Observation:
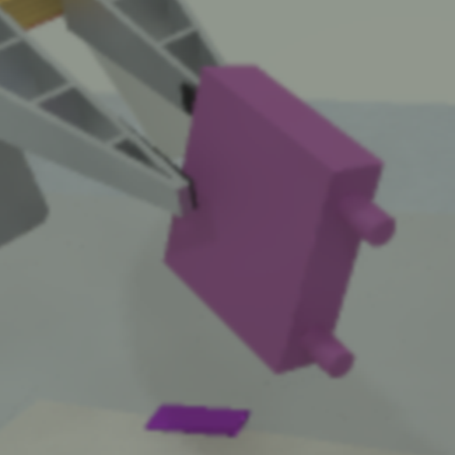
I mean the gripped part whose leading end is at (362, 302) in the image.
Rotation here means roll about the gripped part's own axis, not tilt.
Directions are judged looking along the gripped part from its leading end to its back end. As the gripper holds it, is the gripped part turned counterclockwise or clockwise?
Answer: clockwise
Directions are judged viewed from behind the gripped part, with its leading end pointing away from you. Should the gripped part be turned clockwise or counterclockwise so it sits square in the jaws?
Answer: clockwise
